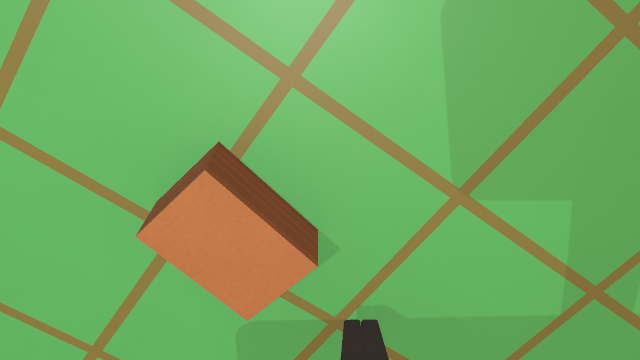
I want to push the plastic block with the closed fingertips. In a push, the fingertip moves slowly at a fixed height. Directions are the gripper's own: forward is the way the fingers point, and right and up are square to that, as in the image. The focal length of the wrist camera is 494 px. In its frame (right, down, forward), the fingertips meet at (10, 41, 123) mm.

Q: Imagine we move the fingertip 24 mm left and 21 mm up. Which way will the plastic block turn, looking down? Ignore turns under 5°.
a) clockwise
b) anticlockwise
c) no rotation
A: a
